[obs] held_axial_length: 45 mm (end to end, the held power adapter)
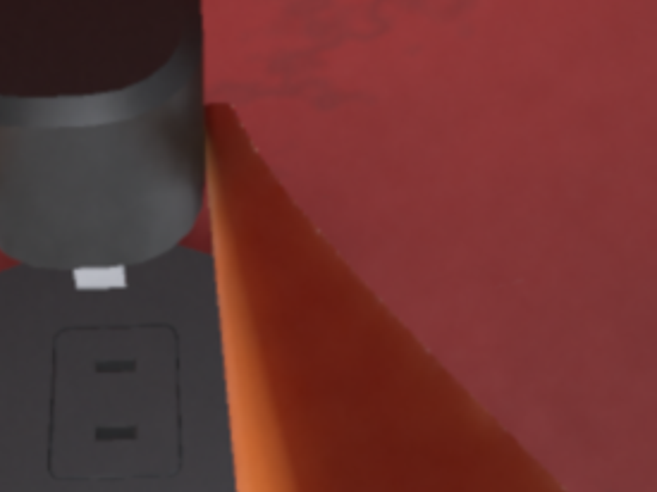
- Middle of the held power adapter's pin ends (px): (102, 243)
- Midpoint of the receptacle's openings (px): (115, 397)
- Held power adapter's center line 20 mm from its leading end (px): (88, 154)
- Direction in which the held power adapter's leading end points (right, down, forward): [0.05, 0.64, 0.77]
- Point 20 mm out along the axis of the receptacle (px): (106, 346)
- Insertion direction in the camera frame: [0.05, 0.64, 0.77]
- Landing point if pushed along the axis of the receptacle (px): (127, 405)
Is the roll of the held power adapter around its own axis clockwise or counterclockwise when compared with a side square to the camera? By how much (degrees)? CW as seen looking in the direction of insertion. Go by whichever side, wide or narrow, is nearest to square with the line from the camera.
8 deg clockwise
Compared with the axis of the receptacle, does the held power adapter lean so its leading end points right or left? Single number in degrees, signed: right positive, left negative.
0
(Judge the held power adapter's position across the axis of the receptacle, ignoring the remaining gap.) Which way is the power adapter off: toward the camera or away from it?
Toward the camera, 1.8 mm.
